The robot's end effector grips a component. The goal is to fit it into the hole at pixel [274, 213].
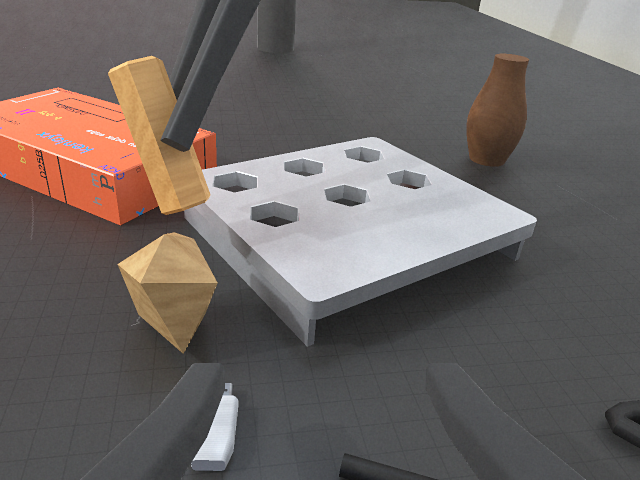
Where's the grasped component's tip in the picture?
(187, 206)
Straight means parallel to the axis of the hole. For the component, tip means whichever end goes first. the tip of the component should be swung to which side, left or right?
left
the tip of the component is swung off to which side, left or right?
right
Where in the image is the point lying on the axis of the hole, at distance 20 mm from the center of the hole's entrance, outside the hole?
(276, 170)
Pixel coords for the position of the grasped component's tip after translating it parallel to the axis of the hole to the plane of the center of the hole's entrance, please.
(189, 240)
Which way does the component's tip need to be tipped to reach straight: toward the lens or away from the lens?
Away from the lens, by 20°.
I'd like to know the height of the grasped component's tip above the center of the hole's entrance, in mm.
14.5 mm
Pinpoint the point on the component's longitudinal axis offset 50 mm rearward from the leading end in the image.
(138, 73)
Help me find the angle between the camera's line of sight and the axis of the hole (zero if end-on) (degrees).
62°
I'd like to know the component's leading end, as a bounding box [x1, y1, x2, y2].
[166, 199, 208, 214]
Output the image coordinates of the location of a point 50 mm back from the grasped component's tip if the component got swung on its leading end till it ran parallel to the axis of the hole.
(179, 70)
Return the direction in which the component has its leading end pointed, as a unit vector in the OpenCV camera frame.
[0.30, 0.93, 0.24]
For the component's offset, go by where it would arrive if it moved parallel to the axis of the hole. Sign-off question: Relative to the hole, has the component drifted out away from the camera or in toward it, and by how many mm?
In toward the camera, 21.7 mm
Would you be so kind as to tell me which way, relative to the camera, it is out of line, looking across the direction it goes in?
Toward the camera
